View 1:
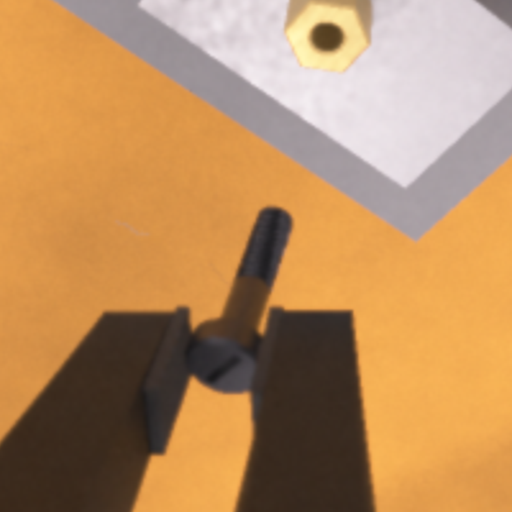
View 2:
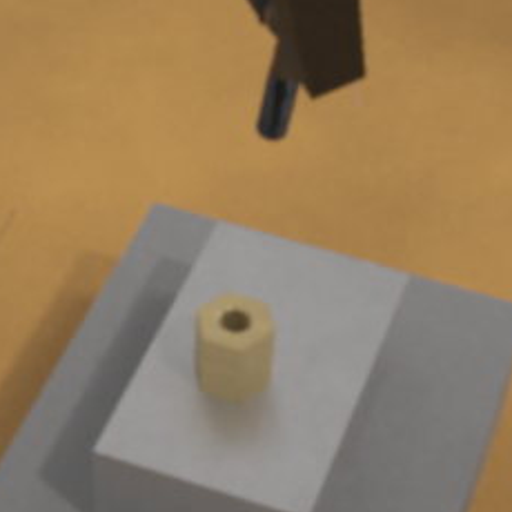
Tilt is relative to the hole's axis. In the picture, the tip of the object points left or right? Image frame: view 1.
right
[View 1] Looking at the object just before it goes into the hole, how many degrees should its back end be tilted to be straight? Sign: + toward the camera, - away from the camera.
+5°
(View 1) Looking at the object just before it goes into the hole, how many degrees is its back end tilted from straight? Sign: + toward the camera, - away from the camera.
-5°
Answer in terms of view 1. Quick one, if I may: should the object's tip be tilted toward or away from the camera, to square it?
Away
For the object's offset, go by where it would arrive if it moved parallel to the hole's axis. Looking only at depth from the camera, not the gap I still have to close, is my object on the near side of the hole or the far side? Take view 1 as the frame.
It's on the far side.
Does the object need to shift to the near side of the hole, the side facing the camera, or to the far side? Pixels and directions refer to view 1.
near
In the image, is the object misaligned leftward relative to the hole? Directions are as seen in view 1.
Yes
